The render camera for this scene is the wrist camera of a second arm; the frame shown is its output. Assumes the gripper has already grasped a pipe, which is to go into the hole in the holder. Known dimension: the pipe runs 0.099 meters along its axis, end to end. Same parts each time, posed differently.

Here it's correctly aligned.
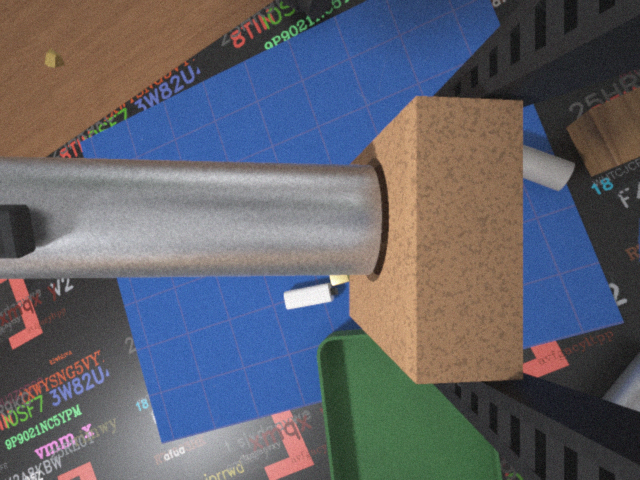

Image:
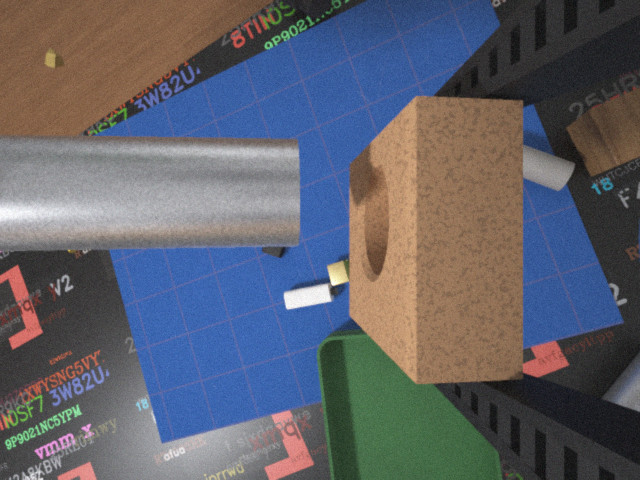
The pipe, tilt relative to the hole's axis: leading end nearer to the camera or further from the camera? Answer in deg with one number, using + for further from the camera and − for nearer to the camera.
-1
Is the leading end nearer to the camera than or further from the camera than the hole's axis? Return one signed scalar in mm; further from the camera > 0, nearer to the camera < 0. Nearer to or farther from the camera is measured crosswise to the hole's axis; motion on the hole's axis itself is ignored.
6.1
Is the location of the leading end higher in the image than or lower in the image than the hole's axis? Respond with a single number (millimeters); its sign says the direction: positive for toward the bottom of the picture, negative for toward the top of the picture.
-7.8
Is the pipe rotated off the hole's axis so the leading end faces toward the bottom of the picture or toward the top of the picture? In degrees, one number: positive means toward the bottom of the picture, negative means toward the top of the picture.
-1
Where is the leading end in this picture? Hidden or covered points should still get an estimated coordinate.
[297, 193]
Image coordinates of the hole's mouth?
[370, 220]
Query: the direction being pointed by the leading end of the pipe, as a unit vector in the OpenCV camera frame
[0.99, -0.02, 0.10]

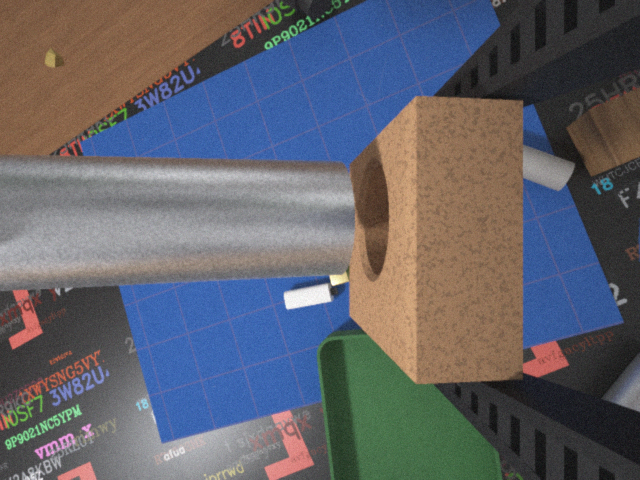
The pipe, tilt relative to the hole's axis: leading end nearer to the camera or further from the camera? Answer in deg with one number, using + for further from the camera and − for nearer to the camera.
6
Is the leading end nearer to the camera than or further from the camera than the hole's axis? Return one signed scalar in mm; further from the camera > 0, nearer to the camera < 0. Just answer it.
-2.7
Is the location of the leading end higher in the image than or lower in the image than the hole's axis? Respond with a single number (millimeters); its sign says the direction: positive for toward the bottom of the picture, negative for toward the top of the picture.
-0.5
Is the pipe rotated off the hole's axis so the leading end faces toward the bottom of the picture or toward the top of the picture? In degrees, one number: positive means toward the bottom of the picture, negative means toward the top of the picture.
-1
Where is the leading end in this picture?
[337, 218]
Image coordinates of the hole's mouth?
[370, 220]
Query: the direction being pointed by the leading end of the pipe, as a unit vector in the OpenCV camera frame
[0.98, -0.03, 0.21]

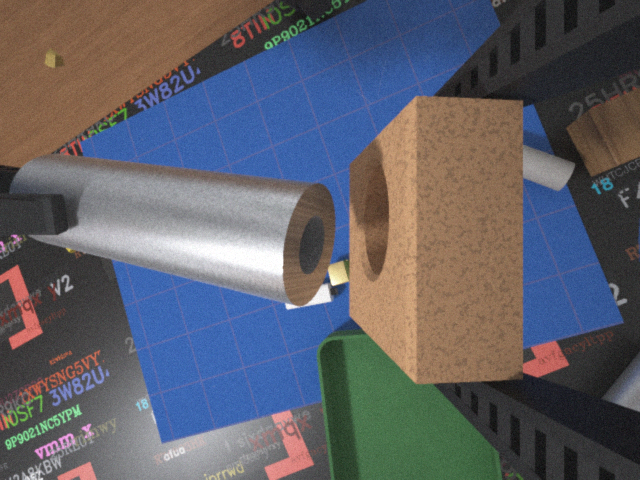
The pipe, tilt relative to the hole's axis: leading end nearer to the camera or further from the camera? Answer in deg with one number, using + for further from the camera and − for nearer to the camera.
-29
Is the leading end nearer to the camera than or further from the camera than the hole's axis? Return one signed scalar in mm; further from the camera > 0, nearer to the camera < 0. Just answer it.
-11.4
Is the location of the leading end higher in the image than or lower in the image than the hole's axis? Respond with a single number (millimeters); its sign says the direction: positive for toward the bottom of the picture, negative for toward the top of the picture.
6.8
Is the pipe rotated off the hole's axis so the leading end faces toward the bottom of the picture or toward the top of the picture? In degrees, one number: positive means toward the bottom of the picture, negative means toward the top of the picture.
9
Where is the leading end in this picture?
[312, 245]
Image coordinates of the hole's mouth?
[370, 220]
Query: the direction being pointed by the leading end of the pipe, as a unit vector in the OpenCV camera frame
[0.91, 0.16, -0.37]

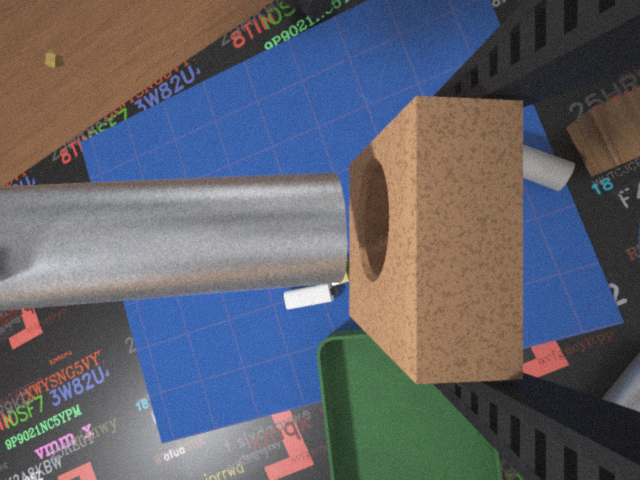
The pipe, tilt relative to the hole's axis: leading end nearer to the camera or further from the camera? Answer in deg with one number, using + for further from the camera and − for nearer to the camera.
1
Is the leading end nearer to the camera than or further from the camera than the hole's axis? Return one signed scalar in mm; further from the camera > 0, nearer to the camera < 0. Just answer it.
-0.2
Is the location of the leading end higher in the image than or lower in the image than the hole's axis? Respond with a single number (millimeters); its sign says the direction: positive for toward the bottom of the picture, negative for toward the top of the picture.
2.1
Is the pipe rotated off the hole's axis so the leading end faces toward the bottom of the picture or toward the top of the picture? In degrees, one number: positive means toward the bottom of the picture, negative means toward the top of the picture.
-4
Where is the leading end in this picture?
[335, 227]
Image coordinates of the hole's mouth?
[370, 220]
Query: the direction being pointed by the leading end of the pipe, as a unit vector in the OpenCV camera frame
[0.99, -0.07, 0.13]
